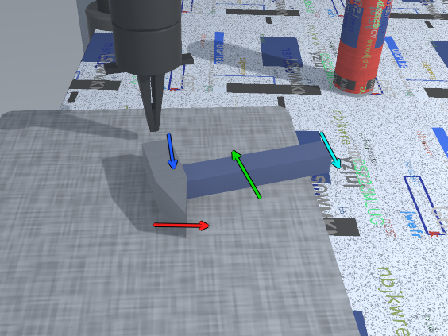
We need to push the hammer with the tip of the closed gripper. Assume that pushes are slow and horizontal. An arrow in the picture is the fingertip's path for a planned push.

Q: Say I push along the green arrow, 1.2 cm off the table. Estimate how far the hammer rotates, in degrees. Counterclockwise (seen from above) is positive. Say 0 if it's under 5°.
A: 36
